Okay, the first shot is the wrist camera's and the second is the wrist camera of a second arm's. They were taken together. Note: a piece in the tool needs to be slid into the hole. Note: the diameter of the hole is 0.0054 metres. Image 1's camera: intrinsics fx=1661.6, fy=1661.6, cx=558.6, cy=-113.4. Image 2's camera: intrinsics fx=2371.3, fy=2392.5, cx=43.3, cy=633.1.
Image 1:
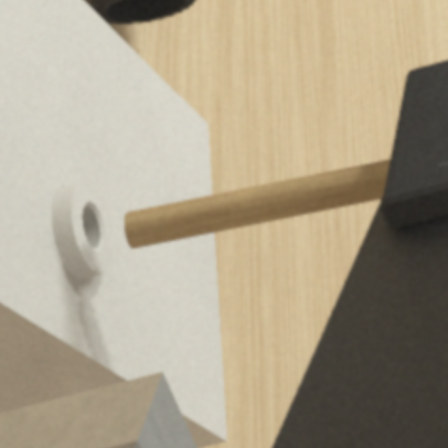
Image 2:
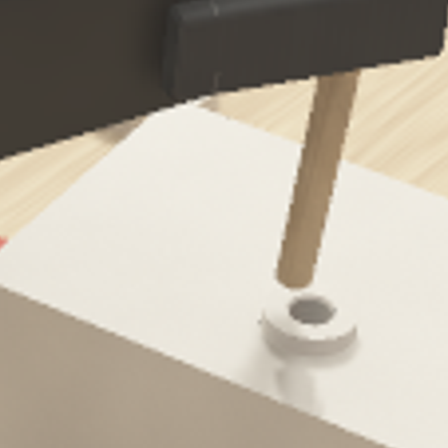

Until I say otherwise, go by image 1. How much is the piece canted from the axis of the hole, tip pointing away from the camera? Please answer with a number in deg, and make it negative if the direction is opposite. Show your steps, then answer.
Tip at (130, 230)
30 mm back along its center line: (369, 182)
If it were straight, that would be at (362, 168)
The difference has a component of 3.9 px further from the camera
At about 2.08 px/mm, that's 3.9 / 2.08 = 1.9 mm
Its back end leans asin(1.9 / 30) = 4° that way, so its tip points nearer to the camera
=> -4

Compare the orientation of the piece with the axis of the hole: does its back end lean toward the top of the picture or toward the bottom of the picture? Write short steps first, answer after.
Tip at (130, 230)
30 mm back along its center line: (369, 182)
If it were straight, that would be at (362, 168)
The difference has a component of 15.1 px toward the bottom of the picture
At about 8.33 px/mm, that's 15.1 / 8.33 = 1.8 mm
Its back end leans asin(1.8 / 30) = 3° that way, so its tip points toward the top of the picture
=> down

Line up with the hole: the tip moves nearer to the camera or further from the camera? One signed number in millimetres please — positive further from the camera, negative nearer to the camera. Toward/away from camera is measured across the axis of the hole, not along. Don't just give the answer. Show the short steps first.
Image 1: tip at (130, 230), hole at (93, 226)
Image 2: tip at (293, 277), hole at (311, 309)
Let g be the gap along the axis, d the offset away from image 1's camera, and s the offset downward in image 1
s ≈ 1.6 mm
In image 1 it looks 4.1 mm out along the axis: 0.92 g + 0.4 d = 4.1
In image 2 it looks -2.7 mm across the axis (right is positive): 1.0 d + 0.07 s = -2.7
Solving: g = 5.7 mm, d = -2.8 mm
=> 2.8

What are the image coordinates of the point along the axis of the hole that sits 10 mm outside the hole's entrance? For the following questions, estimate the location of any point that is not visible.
(168, 206)

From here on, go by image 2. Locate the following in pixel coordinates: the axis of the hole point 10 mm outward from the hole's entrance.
(321, 241)

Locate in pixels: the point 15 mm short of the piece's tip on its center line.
(316, 176)

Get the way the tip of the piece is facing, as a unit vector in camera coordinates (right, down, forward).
[-0.10, 0.66, 0.74]

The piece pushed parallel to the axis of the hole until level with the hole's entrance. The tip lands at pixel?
(288, 315)

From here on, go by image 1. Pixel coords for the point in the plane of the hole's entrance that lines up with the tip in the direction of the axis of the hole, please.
(87, 241)

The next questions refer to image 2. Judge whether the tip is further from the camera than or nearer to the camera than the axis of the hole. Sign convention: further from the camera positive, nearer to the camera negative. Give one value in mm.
-1.8

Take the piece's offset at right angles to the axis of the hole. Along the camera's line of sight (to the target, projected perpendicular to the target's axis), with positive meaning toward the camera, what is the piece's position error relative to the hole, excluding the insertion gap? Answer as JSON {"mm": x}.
{"mm": 1.8}
